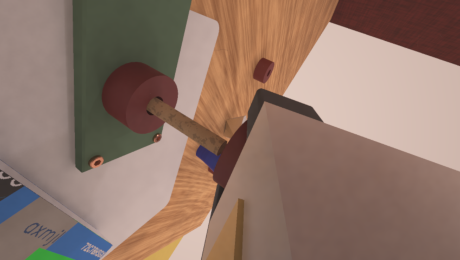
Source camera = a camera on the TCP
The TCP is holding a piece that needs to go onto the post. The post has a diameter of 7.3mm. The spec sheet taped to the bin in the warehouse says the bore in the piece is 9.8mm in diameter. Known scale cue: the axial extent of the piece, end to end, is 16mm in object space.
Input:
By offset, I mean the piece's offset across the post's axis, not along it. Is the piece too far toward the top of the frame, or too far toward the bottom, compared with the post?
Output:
Too far toward the top

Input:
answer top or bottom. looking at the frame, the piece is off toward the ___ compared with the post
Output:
top

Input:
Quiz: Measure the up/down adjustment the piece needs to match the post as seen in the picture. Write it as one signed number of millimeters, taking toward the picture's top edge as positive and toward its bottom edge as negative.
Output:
-2 mm
